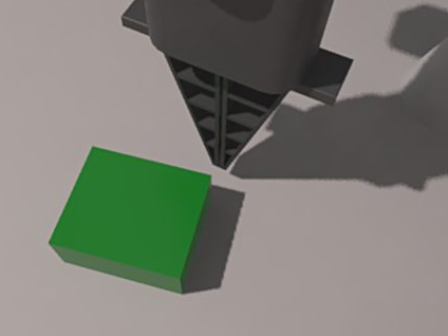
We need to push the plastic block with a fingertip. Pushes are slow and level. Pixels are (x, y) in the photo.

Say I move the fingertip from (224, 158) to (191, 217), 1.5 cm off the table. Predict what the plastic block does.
It slides, and turns clockwise by about 25° (seen from above).
